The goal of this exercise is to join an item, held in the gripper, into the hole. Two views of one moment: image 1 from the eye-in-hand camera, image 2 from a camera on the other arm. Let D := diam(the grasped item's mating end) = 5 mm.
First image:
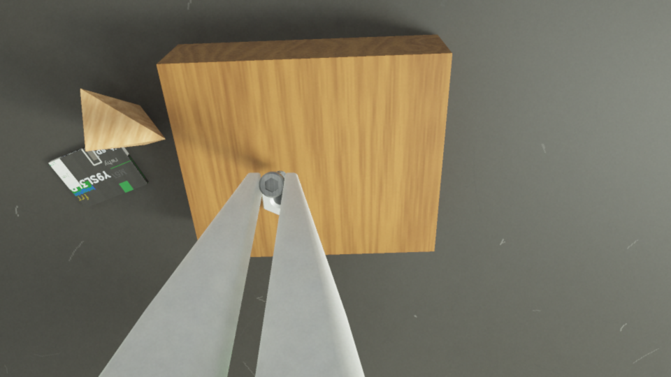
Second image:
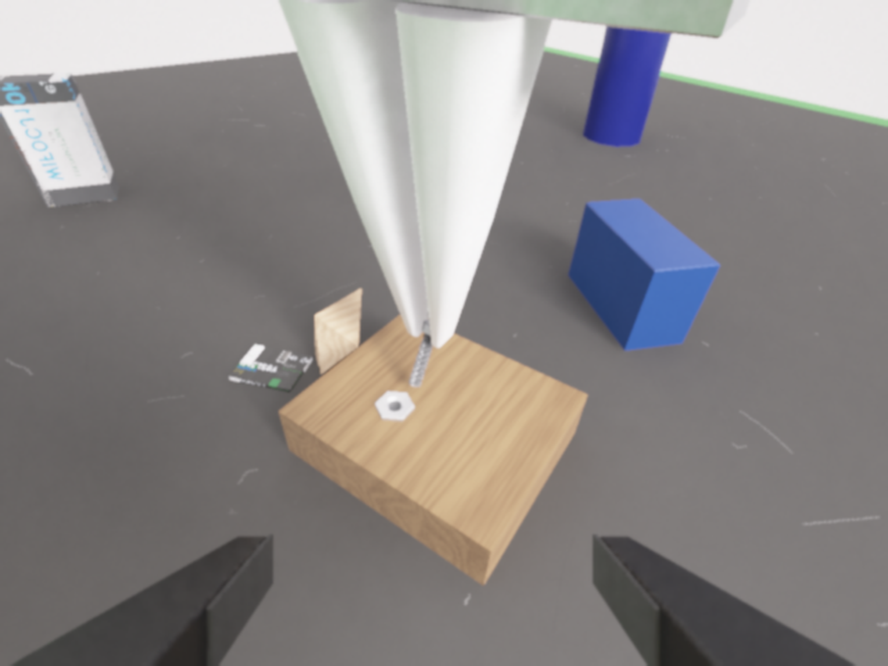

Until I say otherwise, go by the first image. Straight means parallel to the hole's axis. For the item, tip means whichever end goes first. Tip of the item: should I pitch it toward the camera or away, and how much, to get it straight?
Toward, 24°
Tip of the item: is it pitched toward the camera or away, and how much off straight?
Away, 24°
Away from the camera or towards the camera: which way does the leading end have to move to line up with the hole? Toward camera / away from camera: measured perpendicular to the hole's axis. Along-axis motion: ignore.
Away
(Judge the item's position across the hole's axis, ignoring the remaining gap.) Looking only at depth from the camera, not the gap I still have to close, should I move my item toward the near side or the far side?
Toward the far side.
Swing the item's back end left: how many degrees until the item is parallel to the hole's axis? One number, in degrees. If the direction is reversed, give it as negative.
-4
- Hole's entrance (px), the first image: (280,199)
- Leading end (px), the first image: (280,177)
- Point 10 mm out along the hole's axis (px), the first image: (277,215)
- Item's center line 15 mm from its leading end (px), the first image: (275,181)
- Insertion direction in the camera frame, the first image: [0.00, -0.52, 0.86]
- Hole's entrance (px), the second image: (394,404)
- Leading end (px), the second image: (414,384)
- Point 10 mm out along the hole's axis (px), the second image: (393,386)
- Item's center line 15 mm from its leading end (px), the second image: (425,350)
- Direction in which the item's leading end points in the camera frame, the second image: [-0.29, 0.89, 0.34]
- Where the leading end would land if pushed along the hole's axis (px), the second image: (414,388)
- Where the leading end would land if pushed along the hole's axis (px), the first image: (281,173)
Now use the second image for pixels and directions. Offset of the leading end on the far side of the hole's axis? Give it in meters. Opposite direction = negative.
+0.008
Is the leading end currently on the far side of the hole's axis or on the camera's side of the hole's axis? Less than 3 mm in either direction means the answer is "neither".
Far side
